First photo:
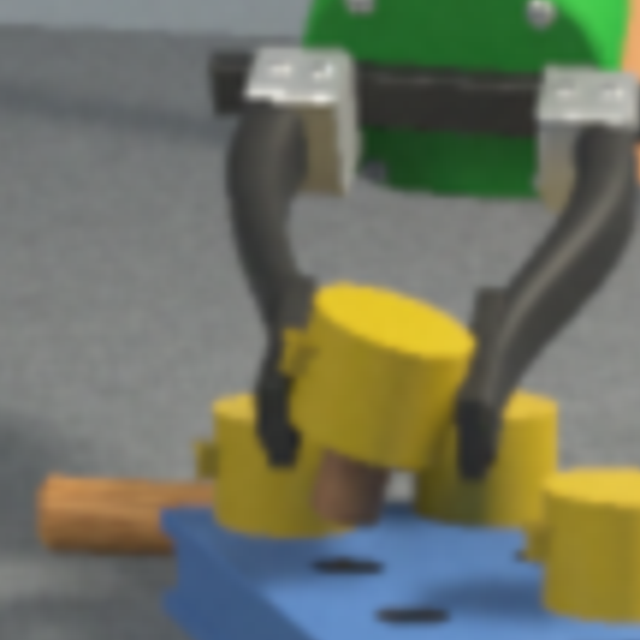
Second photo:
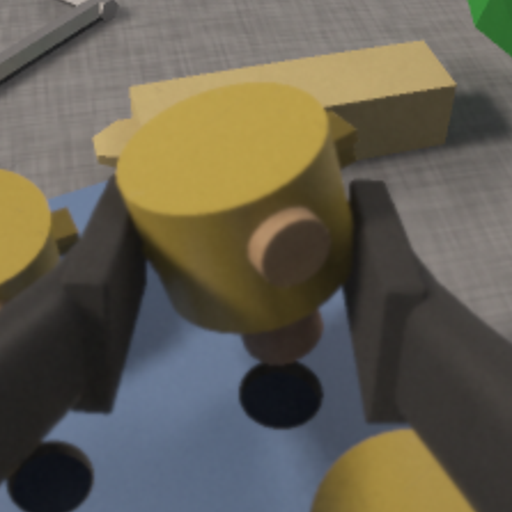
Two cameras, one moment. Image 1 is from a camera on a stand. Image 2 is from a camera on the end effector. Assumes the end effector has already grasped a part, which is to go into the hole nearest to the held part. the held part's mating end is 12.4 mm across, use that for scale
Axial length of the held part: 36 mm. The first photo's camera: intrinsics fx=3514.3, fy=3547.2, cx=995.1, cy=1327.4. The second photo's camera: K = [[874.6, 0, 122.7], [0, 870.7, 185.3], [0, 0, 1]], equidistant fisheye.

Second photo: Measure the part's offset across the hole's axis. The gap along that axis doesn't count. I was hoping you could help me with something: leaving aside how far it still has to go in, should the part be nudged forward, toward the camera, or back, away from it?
forward
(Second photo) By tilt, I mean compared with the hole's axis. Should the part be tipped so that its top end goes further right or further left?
right
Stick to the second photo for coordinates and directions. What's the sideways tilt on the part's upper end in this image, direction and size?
Left, 16°
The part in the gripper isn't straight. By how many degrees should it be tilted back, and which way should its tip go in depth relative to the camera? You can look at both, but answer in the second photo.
5°, tip away from the camera
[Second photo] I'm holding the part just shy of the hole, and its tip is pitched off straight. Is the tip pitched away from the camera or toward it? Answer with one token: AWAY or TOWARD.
TOWARD
